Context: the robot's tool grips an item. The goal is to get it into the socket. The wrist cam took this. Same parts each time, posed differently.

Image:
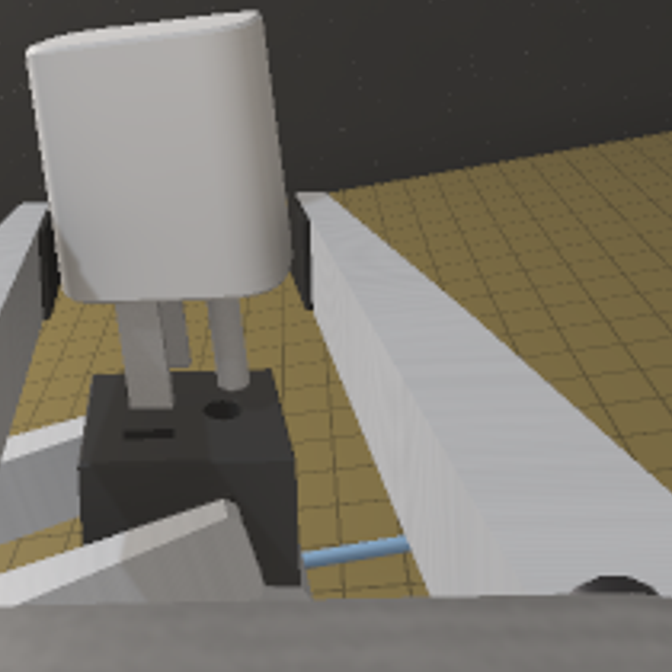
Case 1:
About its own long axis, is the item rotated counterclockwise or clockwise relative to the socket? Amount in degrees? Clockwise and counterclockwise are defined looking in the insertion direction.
13° clockwise
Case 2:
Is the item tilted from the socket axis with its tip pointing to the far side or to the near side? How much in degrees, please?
0°
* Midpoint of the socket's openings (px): x=183, y=411

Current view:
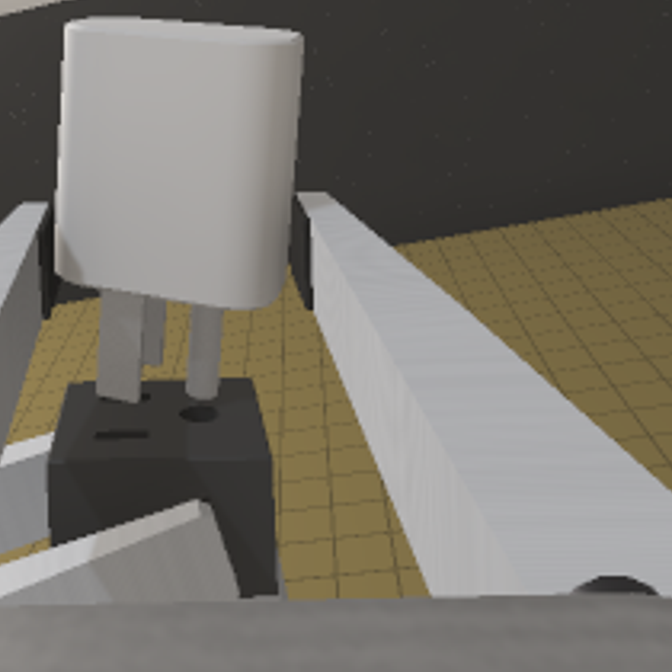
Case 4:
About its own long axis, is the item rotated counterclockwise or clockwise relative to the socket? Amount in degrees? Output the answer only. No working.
15° clockwise
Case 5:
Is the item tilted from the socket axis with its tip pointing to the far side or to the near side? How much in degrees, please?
4° to the far side
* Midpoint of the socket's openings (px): x=159, y=414

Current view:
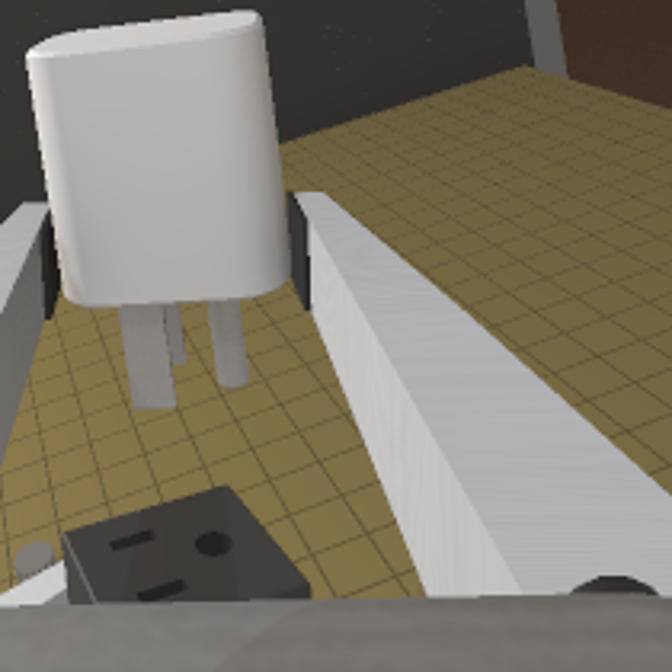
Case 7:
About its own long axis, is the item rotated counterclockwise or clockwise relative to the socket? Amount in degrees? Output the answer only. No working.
30° clockwise
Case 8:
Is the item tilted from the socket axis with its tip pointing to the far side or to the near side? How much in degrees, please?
1° to the far side
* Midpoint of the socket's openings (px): x=178, y=554

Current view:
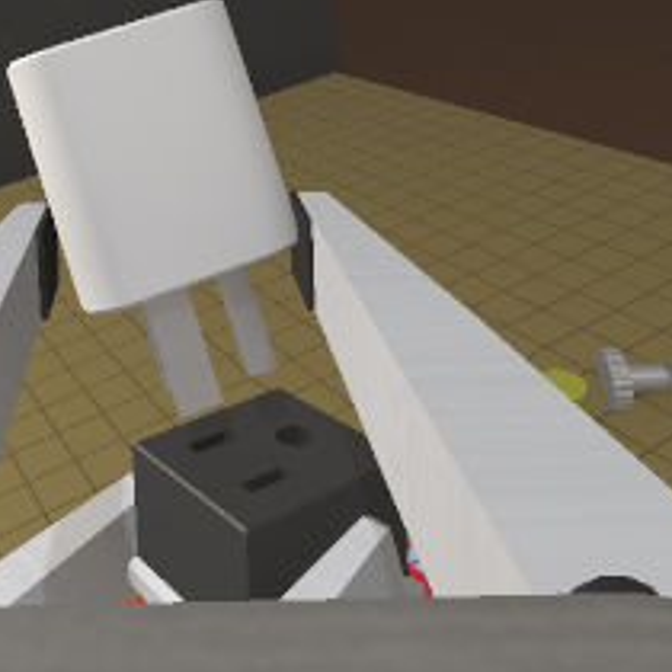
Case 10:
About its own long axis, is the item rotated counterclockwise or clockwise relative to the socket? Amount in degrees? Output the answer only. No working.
23° clockwise
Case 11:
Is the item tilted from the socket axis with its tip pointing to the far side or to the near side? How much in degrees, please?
7° to the near side
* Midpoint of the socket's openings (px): x=264, y=448

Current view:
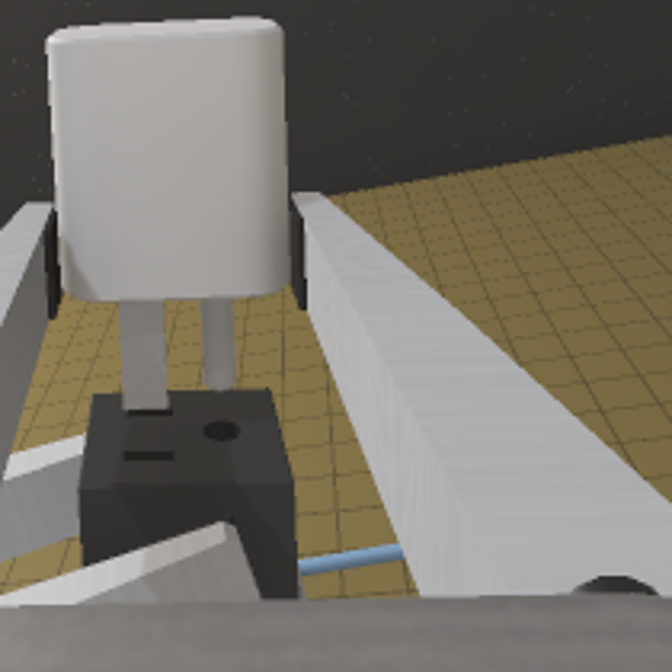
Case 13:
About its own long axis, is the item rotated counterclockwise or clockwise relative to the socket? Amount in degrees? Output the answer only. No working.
0°
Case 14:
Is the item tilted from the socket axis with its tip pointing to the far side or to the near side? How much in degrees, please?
0°
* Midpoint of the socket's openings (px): x=182, y=432

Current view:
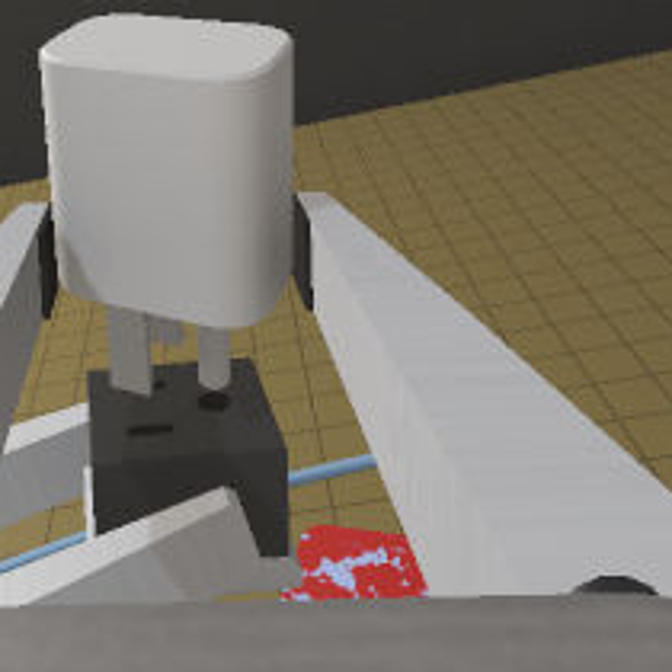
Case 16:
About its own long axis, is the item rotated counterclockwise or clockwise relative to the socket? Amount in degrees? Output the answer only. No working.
29° clockwise
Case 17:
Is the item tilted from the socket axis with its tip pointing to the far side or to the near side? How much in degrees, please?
8° to the far side
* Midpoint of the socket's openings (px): x=178, y=404
